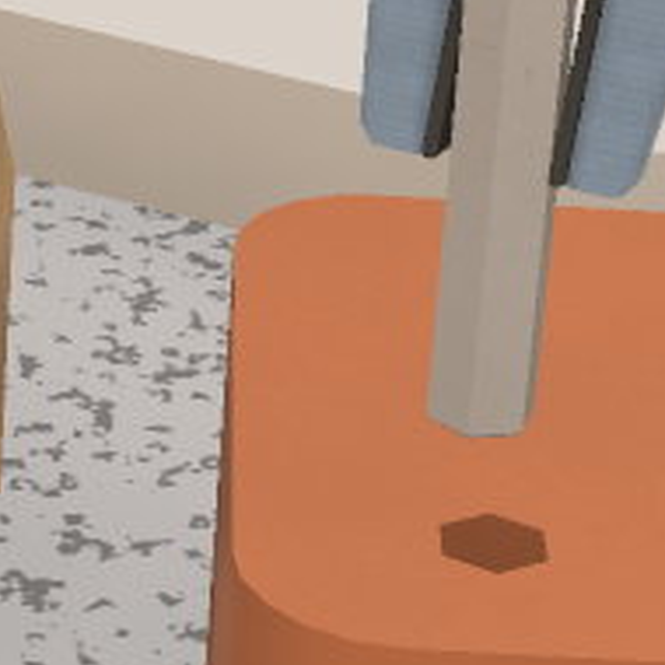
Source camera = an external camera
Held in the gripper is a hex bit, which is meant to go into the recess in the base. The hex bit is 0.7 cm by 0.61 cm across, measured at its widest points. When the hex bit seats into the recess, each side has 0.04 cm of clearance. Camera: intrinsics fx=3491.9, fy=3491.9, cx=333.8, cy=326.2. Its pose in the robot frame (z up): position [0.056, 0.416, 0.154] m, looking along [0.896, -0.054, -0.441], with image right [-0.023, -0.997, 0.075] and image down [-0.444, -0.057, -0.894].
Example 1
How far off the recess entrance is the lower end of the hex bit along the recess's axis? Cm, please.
1.05 cm
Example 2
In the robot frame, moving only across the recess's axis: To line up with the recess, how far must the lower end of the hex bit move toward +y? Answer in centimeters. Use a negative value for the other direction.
-0.20
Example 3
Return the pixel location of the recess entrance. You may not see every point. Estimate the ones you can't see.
(493, 542)
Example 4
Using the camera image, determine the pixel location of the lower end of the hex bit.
(479, 417)
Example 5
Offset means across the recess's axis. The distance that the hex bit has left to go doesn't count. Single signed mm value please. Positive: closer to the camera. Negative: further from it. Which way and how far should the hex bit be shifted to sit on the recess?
-3.0
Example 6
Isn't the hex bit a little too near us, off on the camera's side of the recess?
Yes
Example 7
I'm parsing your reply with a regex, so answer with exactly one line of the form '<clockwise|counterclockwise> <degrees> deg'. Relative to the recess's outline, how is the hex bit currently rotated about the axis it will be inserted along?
clockwise 16 deg
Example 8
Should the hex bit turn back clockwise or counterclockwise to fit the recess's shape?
counterclockwise
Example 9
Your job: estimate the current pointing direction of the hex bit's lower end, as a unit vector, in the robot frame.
[-0.01, 0.00, -1.00]
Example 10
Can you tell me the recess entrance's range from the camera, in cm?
22.6 cm
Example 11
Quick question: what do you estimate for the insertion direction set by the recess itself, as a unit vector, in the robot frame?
[0.00, 0.00, -1.00]
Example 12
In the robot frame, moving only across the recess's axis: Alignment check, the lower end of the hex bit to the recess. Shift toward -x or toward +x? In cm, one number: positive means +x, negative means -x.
+0.28
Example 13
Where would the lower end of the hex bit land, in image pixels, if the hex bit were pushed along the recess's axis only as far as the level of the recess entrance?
(464, 563)
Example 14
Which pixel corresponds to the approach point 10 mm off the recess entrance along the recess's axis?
(508, 406)
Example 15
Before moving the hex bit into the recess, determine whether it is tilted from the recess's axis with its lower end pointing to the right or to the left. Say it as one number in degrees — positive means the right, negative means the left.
0
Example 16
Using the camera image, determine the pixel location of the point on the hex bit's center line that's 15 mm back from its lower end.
(501, 198)
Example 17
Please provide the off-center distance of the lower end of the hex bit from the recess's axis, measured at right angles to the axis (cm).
0.35
